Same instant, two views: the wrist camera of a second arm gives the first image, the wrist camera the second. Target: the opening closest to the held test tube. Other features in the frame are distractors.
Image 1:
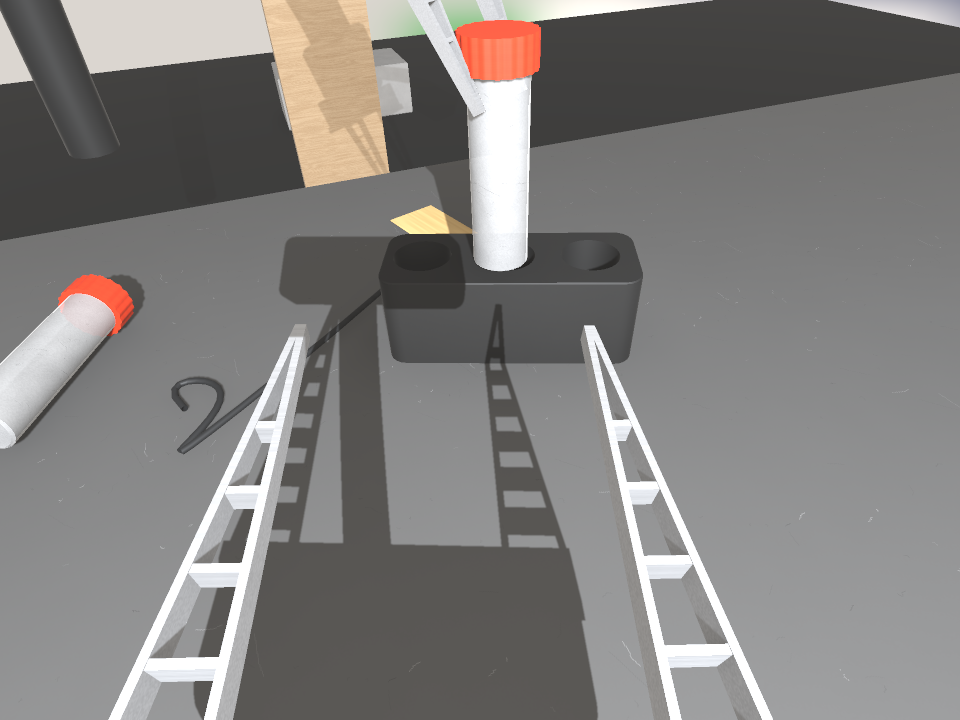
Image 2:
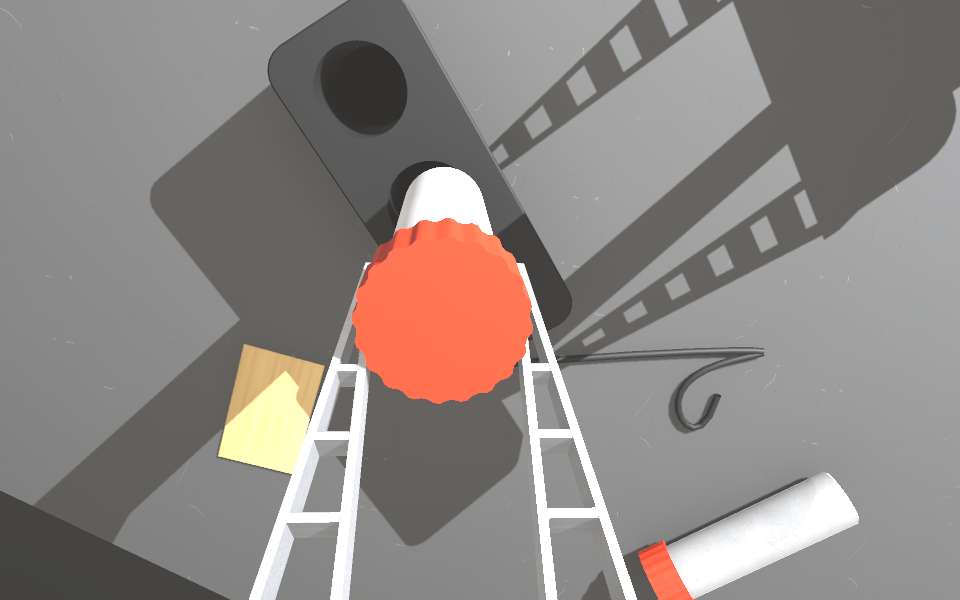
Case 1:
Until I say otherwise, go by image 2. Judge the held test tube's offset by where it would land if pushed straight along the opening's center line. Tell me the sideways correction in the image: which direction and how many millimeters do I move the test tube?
Left, 4.4 mm
